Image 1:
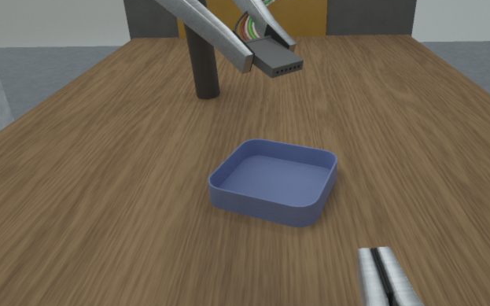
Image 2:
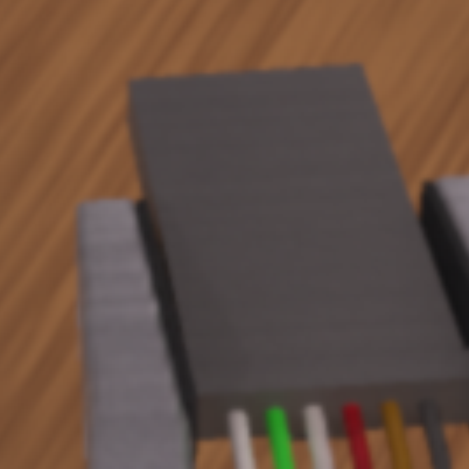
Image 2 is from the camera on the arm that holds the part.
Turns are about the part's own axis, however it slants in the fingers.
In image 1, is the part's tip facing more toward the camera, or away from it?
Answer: toward
